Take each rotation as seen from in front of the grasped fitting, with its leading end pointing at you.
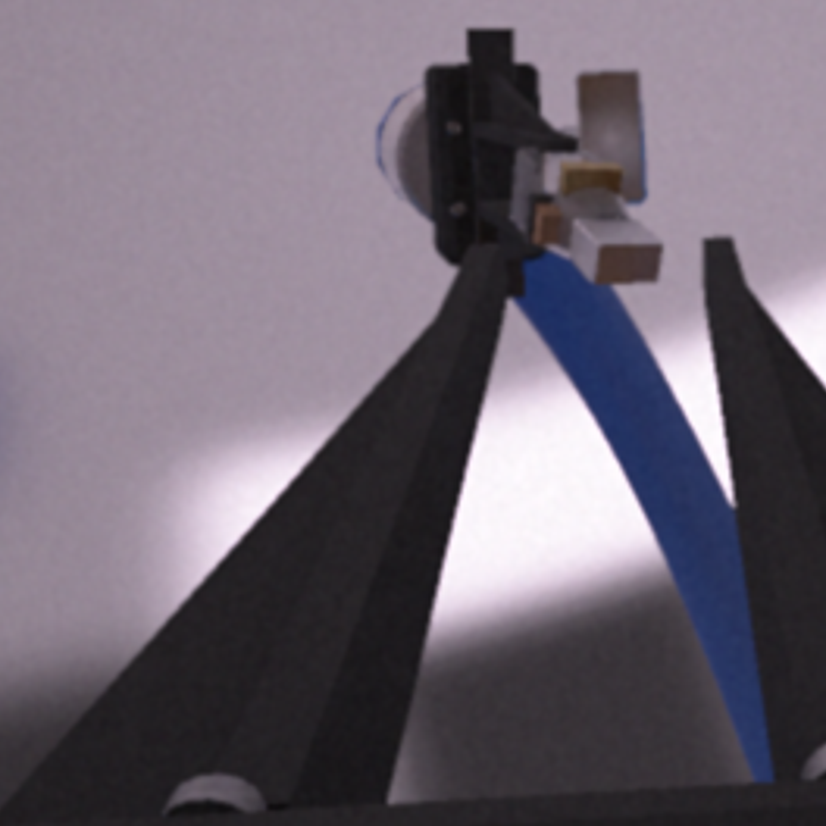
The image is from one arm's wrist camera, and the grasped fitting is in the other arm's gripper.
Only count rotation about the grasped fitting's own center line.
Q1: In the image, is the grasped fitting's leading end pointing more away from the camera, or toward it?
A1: toward

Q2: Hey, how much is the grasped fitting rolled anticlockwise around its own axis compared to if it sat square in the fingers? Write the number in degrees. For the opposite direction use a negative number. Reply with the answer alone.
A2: -5
